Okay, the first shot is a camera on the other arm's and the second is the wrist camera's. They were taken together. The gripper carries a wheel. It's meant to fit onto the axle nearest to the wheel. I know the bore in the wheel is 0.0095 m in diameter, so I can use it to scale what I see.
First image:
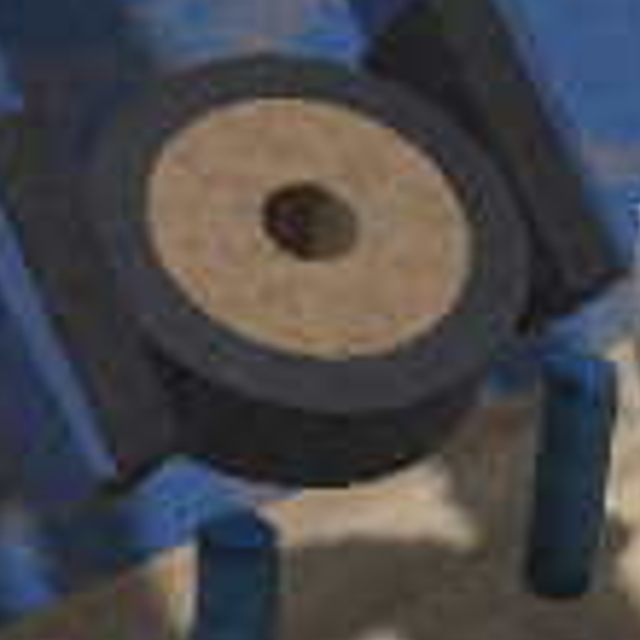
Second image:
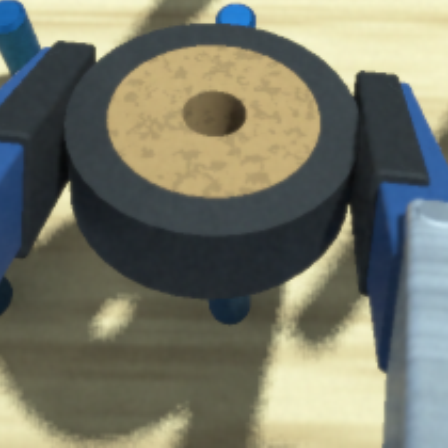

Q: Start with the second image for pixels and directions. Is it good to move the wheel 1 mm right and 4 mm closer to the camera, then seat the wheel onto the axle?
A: Not yet. Swing the wheel's back end 6° left and 21° closer to the camera, pivoting on its bottom. Then make that move, and push it straight on.
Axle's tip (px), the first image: (237, 528)
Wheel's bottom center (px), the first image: (279, 309)
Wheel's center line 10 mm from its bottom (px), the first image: (301, 246)
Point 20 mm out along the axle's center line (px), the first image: (240, 374)
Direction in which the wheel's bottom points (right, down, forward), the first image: [-0.20, 0.64, 0.74]
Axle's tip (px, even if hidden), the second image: (226, 258)
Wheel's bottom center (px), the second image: (211, 177)
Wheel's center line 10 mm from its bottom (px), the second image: (213, 131)
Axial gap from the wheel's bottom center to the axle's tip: 29 mm
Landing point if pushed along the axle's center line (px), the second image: (217, 236)
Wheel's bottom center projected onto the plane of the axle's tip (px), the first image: (272, 540)
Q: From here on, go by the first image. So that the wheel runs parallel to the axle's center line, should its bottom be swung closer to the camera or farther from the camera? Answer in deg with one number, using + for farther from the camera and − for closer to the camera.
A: -19
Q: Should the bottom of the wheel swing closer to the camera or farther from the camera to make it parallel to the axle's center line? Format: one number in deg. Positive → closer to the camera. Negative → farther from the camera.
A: 19
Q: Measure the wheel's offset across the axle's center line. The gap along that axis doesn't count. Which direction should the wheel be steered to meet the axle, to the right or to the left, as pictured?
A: It should be steered to the left.
